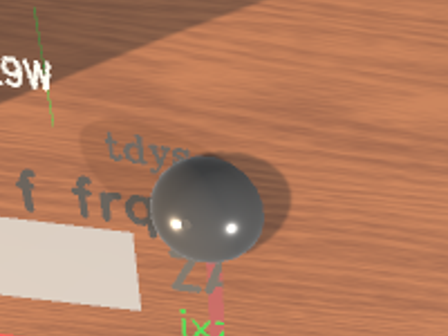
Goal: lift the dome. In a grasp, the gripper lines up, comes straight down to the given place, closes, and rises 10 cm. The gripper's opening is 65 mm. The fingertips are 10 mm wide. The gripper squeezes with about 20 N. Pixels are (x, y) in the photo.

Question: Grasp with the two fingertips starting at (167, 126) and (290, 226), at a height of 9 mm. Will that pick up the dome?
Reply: No.
